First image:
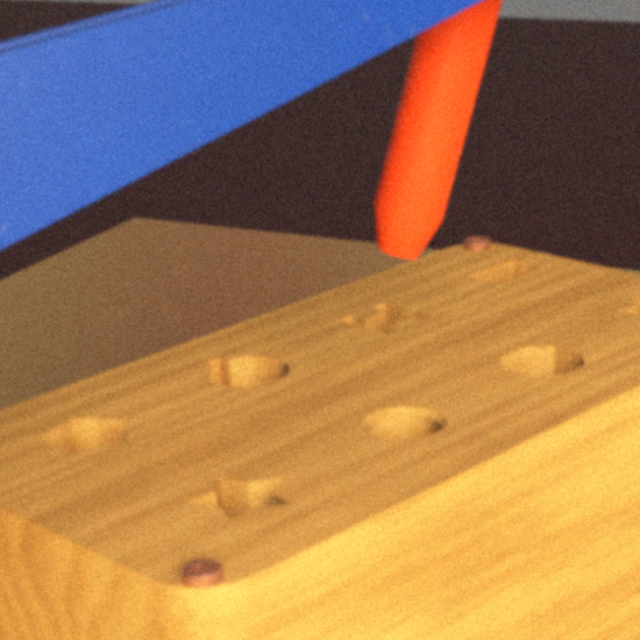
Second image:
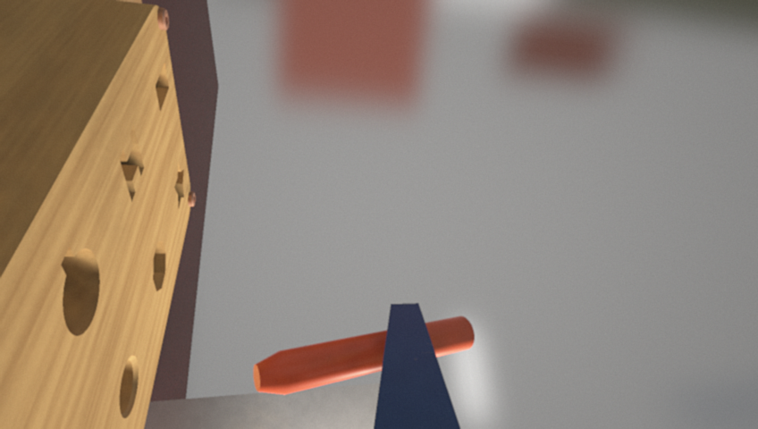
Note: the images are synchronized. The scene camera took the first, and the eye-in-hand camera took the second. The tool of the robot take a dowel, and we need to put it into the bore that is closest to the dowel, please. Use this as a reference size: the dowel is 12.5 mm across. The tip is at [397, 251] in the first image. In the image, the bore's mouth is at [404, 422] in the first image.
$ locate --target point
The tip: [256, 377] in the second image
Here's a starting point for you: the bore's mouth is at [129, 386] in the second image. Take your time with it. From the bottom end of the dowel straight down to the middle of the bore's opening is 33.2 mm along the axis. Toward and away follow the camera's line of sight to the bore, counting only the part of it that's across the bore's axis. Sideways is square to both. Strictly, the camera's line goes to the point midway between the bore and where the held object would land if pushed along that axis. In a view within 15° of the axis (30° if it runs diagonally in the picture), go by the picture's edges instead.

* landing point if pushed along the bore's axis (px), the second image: [129, 387]
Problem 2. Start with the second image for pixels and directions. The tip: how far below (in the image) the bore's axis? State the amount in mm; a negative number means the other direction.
0.2
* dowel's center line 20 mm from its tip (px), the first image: [426, 141]
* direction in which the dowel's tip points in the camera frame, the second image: [-0.86, 0.02, -0.51]
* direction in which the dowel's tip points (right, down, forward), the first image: [-0.24, 0.88, 0.41]
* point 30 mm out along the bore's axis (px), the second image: [245, 377]
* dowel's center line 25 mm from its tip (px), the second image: [335, 360]
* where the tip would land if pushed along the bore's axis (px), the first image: [402, 423]
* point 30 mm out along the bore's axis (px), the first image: [400, 268]
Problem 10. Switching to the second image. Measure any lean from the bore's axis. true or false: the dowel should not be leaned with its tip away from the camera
false
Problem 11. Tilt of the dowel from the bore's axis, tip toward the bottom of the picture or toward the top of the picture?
down
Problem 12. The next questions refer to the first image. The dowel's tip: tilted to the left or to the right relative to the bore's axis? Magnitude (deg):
16 deg left
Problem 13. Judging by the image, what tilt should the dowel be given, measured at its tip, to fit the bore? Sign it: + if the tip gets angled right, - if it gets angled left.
16°
